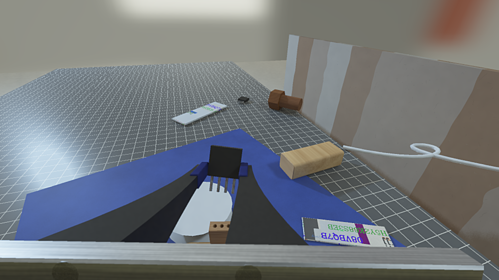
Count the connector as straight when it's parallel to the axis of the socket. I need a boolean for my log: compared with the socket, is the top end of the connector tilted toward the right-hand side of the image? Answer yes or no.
yes
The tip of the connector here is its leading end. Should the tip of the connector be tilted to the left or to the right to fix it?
The tip should be tilted to the right.
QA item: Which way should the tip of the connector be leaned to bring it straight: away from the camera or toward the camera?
The tip should be leaned 27.5° away from the camera.
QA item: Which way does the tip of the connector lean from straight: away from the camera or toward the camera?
The tip leans 27.5° toward the camera.
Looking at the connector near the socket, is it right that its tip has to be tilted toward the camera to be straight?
No
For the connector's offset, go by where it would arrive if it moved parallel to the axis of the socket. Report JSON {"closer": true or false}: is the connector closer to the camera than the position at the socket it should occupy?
{"closer": false}
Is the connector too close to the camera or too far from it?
Too far
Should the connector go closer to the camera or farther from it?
Closer
